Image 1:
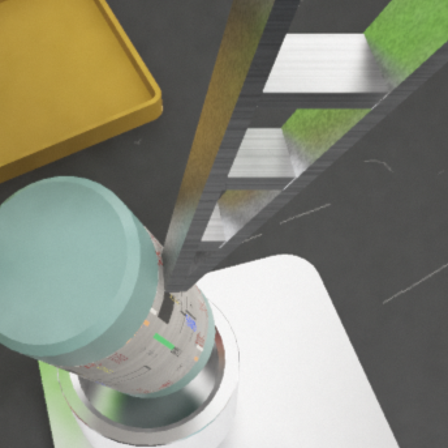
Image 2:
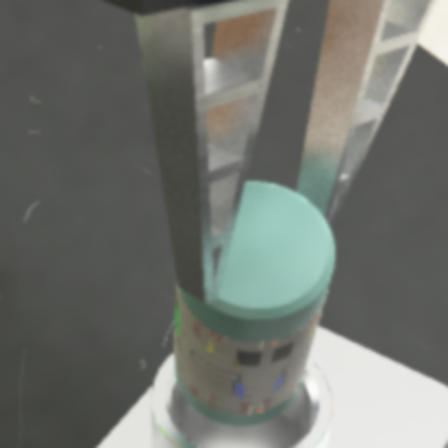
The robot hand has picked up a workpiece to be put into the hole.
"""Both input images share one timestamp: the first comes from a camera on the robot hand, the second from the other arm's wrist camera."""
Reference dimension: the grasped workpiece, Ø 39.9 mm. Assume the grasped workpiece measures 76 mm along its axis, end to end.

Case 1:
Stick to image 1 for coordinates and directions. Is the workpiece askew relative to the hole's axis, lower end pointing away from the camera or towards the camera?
Away

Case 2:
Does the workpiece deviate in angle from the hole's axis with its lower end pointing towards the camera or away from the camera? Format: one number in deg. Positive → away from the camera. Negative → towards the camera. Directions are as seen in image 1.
10.8

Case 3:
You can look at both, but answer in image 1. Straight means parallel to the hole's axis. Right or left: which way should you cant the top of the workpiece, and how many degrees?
Right, 14.3 degrees

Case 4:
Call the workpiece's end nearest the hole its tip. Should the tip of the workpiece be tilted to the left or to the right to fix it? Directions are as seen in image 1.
The tip should be tilted to the left.

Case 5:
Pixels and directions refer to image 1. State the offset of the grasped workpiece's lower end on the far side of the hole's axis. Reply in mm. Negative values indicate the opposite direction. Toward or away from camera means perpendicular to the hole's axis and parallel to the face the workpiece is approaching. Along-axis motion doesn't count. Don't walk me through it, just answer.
4

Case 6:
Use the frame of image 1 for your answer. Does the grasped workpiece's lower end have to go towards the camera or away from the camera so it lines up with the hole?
Towards

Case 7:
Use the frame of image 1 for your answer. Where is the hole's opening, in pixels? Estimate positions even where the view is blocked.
(145, 357)

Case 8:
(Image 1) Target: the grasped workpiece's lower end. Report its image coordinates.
(149, 332)

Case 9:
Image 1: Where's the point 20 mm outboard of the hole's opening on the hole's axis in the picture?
(138, 329)

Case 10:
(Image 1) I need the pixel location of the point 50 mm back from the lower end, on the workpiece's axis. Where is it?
(89, 291)

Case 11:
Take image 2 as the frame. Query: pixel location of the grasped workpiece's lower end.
(238, 367)

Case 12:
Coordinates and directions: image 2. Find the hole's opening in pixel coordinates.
(241, 397)

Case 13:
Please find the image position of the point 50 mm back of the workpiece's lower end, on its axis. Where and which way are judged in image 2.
(249, 291)

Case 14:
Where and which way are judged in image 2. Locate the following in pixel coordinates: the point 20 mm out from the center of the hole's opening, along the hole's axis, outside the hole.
(245, 353)

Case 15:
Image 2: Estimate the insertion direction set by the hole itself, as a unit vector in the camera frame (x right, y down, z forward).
[-0.01, 0.75, 0.66]

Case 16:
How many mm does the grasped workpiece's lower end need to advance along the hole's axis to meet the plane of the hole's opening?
8 mm

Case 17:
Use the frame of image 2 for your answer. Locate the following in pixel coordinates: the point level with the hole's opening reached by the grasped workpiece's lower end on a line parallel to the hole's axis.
(236, 385)

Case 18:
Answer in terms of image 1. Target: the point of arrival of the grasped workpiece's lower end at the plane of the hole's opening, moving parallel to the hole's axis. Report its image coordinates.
(151, 344)

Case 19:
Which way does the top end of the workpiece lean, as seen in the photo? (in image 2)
Right

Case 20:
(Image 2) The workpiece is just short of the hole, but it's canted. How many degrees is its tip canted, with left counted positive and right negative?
+1.5°

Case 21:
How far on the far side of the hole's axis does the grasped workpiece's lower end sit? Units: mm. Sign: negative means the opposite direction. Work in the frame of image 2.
5

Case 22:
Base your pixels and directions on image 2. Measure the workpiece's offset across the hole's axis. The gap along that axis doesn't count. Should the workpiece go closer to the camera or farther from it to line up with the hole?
Closer
